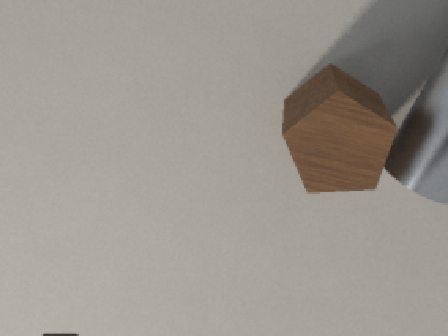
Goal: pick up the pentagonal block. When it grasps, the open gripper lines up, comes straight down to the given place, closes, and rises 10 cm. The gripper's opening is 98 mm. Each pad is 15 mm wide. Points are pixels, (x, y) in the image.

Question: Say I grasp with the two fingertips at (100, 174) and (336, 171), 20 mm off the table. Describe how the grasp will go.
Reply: A finger hits the pentagonal block on the way in.
